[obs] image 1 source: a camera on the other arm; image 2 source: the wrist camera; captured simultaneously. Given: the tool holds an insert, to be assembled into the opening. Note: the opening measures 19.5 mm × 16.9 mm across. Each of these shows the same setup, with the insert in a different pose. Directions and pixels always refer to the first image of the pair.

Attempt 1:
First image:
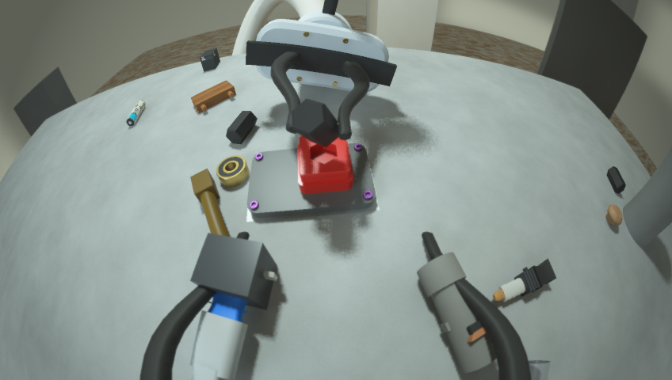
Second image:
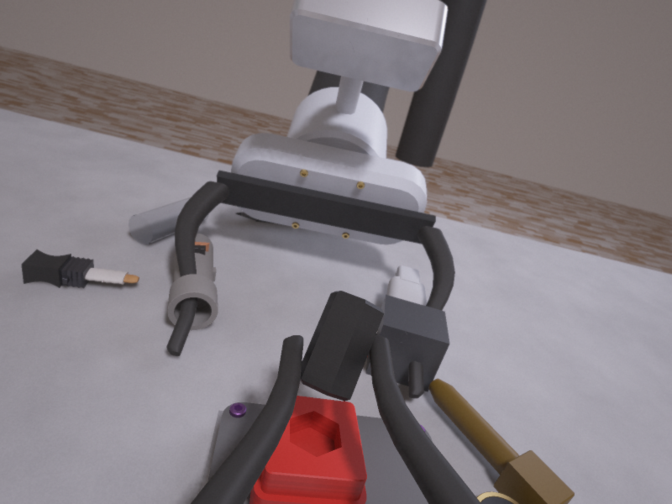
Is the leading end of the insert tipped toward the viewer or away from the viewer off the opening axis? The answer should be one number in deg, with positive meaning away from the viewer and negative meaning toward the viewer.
31

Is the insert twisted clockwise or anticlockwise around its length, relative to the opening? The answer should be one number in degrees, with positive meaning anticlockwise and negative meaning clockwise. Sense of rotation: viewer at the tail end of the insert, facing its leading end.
-2

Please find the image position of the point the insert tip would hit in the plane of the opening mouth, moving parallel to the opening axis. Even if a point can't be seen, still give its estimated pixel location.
[326, 151]

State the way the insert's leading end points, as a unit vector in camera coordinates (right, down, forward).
[0.21, 0.03, 0.98]

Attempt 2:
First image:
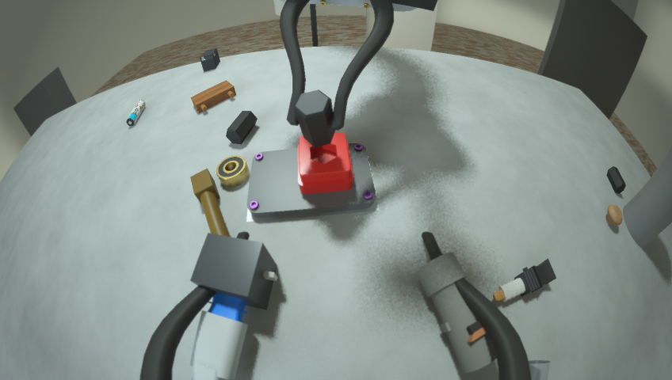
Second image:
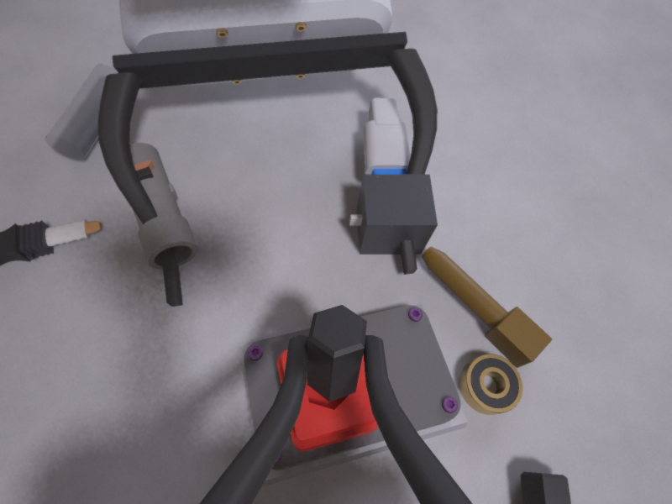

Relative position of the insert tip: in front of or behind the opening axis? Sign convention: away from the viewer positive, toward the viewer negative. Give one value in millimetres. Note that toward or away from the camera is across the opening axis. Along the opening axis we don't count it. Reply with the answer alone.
1.4

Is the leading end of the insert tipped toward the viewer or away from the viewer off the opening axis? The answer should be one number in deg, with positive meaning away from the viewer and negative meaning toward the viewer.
13

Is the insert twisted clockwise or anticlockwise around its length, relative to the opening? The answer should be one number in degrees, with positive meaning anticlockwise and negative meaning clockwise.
-23

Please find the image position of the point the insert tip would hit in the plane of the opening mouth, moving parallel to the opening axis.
[321, 150]

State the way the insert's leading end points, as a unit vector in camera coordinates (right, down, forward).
[0.08, 0.35, 0.93]

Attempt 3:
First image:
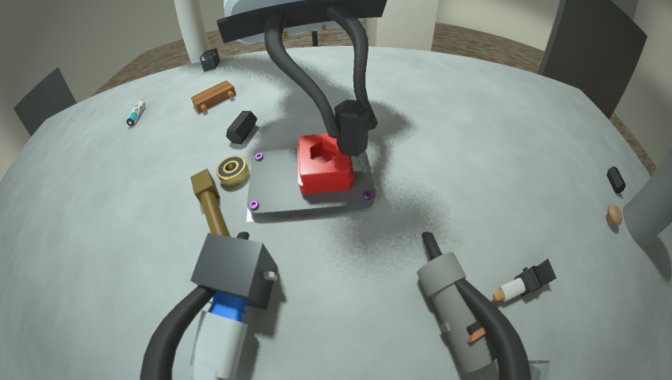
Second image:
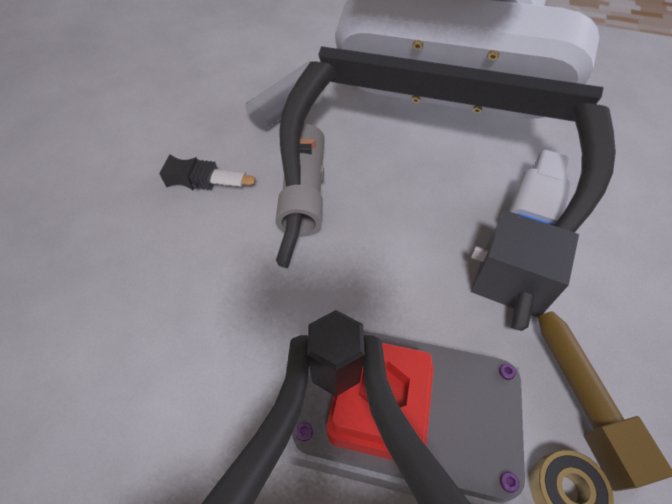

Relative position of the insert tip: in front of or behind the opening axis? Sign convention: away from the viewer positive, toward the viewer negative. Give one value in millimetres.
0.6

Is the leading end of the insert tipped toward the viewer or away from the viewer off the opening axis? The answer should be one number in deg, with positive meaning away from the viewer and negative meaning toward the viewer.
-5

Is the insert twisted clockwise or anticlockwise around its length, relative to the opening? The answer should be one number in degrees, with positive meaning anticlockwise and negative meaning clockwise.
13

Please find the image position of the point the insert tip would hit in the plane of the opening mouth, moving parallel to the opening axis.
[351, 150]

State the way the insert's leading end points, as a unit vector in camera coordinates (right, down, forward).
[0.05, 0.63, 0.78]

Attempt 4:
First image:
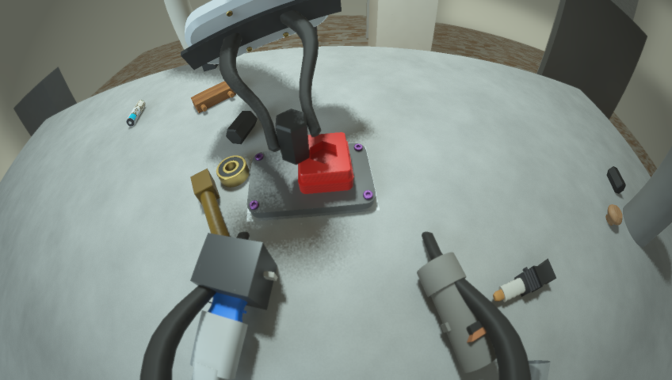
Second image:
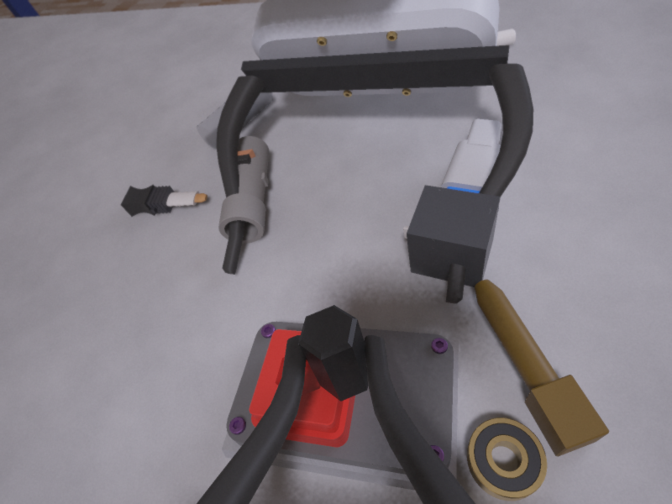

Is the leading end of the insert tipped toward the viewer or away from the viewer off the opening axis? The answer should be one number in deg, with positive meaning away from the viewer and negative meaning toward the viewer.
3

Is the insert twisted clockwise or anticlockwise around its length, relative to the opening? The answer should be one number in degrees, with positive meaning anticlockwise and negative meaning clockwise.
0

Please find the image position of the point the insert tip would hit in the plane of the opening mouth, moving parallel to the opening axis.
[296, 154]

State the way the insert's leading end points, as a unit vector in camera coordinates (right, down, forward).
[-0.03, 0.52, 0.86]

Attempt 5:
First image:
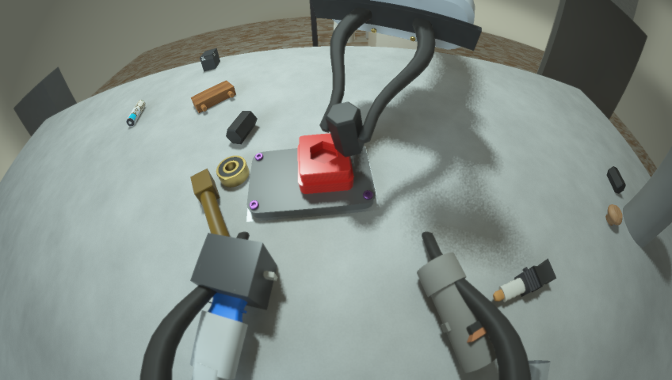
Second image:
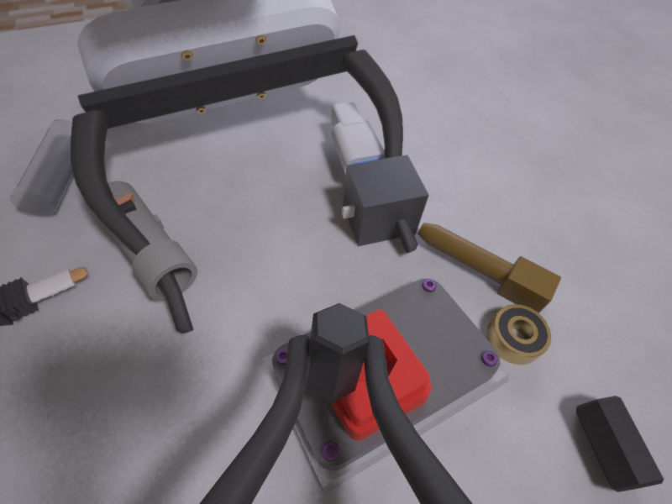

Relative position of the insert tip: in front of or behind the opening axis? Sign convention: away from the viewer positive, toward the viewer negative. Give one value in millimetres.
2.0

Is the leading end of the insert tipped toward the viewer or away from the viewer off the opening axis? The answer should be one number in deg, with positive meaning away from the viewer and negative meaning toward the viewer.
6

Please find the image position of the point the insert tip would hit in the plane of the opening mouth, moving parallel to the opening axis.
[350, 149]

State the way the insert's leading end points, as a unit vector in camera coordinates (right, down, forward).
[0.19, 0.46, 0.87]
